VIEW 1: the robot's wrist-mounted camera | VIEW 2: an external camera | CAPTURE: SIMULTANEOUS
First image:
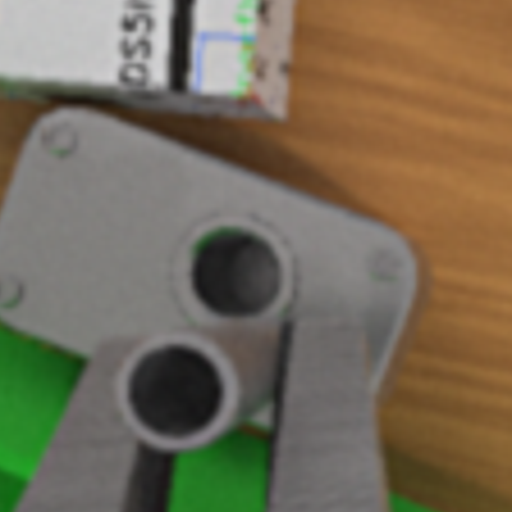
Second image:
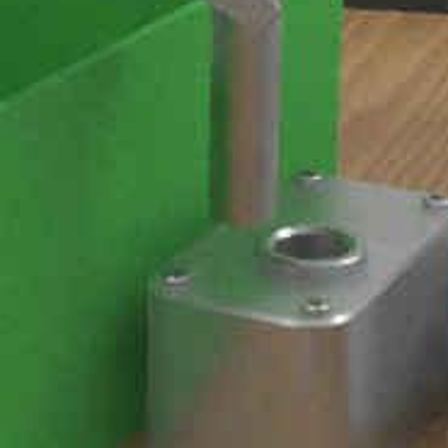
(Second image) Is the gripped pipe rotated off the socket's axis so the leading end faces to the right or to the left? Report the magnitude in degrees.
0 deg
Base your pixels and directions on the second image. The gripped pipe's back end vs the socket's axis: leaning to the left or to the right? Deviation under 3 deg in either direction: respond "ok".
ok
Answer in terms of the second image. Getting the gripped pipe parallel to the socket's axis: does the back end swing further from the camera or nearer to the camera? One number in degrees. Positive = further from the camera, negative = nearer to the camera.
3
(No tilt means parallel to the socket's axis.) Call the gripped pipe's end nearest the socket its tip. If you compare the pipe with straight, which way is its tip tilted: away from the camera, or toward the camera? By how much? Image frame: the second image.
Away from the camera, 3 degrees
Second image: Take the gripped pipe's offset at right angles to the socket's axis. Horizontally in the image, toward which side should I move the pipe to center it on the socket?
The right.
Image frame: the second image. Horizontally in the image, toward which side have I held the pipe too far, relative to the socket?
The left.
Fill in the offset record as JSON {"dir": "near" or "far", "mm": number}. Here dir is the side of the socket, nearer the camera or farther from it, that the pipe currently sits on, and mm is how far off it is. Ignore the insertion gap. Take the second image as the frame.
{"dir": "near", "mm": 8.0}
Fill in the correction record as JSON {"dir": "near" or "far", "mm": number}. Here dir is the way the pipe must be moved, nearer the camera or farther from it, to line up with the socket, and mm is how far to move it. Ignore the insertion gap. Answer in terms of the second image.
{"dir": "far", "mm": 8.0}
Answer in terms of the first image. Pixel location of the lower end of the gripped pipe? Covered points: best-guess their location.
[281, 352]
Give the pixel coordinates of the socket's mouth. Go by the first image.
[231, 275]
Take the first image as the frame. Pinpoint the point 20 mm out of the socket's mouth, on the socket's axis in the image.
[196, 274]
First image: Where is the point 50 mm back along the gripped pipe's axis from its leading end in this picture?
[213, 377]
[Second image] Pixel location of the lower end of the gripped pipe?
[242, 211]
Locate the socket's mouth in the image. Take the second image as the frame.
[311, 242]
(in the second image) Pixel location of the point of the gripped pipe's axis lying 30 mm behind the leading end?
[246, 33]
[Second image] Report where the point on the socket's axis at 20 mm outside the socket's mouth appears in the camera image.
[315, 126]
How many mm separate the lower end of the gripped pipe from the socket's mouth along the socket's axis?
8.2 mm
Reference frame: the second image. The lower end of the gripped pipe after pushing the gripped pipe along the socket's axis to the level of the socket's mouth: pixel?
[241, 259]
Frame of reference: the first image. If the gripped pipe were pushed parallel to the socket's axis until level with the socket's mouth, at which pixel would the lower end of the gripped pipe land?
[291, 349]
